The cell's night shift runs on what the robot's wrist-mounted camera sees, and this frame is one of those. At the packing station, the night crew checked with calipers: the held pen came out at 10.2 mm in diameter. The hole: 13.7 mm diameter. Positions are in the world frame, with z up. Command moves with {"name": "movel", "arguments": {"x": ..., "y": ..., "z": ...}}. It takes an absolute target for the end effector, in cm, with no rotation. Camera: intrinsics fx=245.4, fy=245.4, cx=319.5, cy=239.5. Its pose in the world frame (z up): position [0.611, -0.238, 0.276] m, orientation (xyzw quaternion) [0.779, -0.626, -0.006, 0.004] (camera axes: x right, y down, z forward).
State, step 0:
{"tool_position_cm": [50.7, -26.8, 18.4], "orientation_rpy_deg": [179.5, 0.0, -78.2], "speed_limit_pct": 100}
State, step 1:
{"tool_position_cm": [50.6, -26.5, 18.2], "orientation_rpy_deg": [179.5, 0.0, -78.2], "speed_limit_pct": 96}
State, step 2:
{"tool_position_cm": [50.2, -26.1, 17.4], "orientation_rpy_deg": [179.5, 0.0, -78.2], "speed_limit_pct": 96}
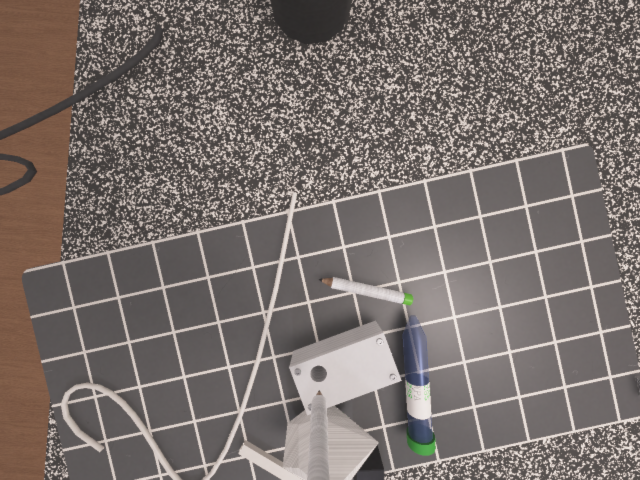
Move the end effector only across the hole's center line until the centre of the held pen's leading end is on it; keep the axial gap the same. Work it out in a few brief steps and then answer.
Now at [50.2, -26.1, 17.4]
Move by [0.0, 0.1, 0.0]
x: 50.2 + 0.0 = 50.2
y: -26.1 + 0.1 = -26.0
z: 17.4 + 0.0 = 17.4
So: {"name": "movel", "arguments": {"x": 50.2, "y": -26.0, "z": 17.4}}
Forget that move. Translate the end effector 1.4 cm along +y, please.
{"name": "movel", "arguments": {"x": 50.2, "y": -24.7, "z": 17.4}}
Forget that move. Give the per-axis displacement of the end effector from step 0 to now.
[-0.5, 0.7, -1.0]
